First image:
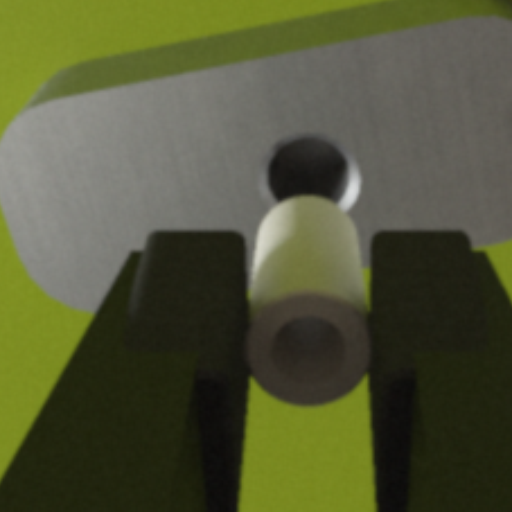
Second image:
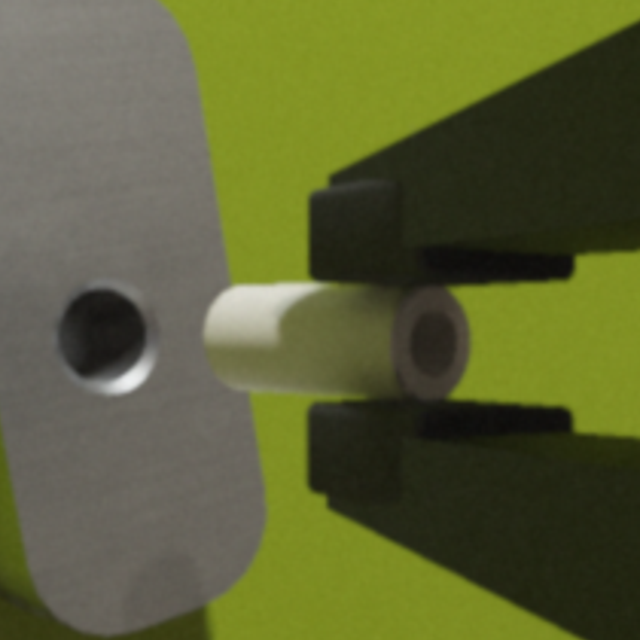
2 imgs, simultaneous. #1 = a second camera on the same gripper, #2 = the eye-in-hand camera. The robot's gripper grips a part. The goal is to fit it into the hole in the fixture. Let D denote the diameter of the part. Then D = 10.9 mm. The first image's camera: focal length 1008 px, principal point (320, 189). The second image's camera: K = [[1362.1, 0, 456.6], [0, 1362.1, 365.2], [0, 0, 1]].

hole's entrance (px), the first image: (308, 180)
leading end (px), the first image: (307, 243)
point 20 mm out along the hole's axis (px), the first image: (308, 247)
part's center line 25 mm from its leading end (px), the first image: (308, 341)
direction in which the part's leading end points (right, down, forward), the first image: [-0.01, -0.28, 0.96]
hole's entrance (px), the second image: (107, 336)
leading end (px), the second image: (246, 338)
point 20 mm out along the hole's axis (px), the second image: (195, 337)
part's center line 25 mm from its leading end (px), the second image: (419, 343)
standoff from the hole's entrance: 25.0 mm
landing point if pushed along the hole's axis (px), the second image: (131, 336)
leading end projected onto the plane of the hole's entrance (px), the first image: (308, 159)
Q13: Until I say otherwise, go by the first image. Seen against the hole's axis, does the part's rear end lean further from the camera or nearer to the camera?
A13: nearer
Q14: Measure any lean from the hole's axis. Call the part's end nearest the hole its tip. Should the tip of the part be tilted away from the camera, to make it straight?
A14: No
